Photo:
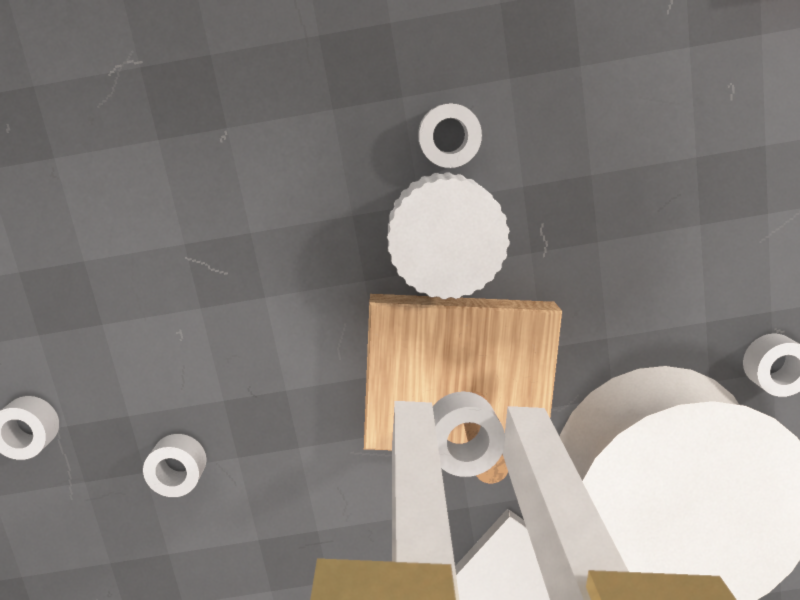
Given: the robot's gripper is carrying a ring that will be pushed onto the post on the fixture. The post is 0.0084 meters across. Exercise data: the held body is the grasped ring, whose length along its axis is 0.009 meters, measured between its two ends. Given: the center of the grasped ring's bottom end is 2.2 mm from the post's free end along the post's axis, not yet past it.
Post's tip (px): (491, 467)
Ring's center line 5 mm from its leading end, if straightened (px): (462, 434)
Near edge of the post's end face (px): (487, 452)
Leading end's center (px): (460, 424)
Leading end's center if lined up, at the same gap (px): (492, 472)
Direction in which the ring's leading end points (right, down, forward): [-0.10, -0.24, 0.96]
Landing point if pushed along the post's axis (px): (459, 420)
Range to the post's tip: 18.0 cm

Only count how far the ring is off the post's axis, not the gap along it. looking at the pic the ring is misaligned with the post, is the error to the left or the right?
to the left

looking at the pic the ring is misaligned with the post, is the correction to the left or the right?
to the right

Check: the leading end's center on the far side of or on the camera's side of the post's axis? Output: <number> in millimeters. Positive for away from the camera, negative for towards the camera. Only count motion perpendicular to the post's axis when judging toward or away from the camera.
-14.1

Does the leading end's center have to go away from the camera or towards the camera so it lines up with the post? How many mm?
14.1 mm away
